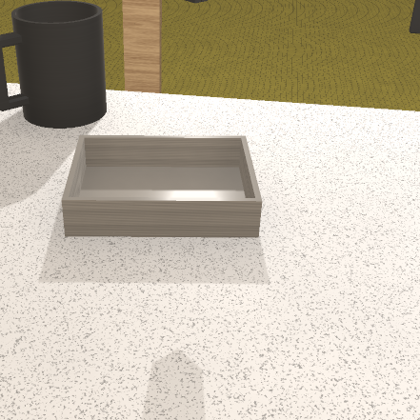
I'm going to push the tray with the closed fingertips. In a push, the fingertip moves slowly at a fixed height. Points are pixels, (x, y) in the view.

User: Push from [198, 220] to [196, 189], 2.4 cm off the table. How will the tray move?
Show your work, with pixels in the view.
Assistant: In the view, it goes mostly up.
The center of mass is at [162, 188]. Projected to the push's height, it's at [162, 170].
The push's line passes right of the center of mass.
Pushing up, right of the center of mass, turns it counterclockwise.
Answer: It slides, and turns counterclockwise by about 15° (seen from above).
